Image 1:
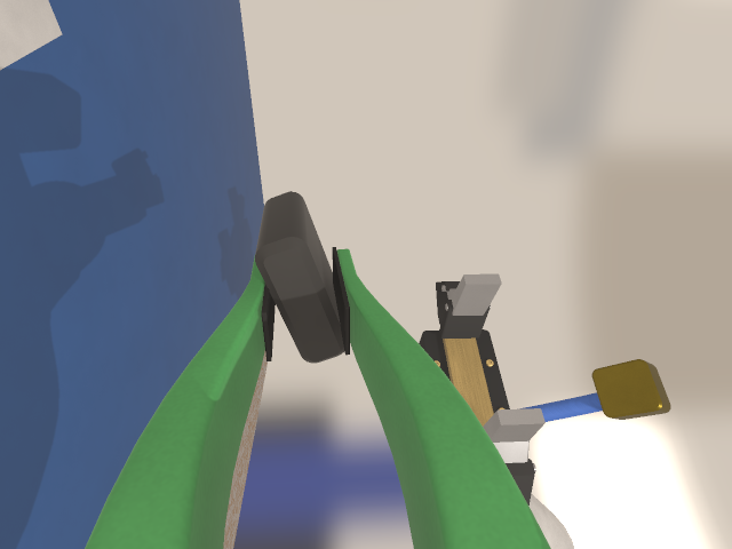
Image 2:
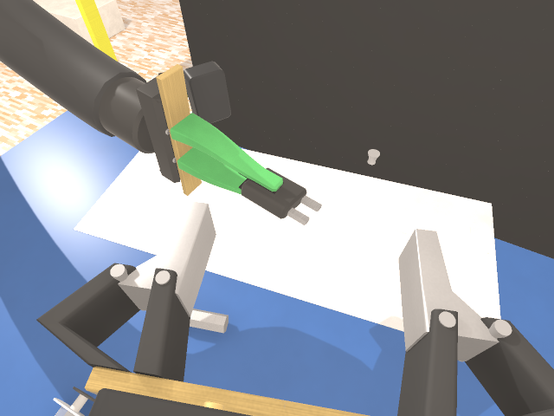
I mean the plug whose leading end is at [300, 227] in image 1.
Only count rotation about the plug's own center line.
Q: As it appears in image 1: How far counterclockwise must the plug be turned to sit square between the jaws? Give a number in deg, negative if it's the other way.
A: -18
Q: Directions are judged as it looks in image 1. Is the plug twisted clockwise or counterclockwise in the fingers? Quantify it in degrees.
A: Counterclockwise, 18°
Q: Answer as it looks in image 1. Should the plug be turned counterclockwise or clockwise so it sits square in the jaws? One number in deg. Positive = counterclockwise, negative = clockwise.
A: -18
